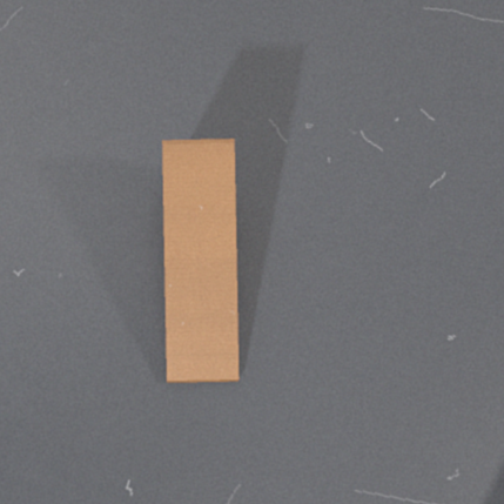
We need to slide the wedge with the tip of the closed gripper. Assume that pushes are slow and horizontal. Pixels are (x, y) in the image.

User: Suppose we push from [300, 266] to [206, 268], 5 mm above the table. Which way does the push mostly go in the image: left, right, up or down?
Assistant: left

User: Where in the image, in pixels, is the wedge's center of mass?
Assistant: [199, 238]

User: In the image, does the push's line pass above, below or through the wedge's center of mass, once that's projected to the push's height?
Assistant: Below it

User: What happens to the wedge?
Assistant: It slides, and turns clockwise by about 25° (seen from above).
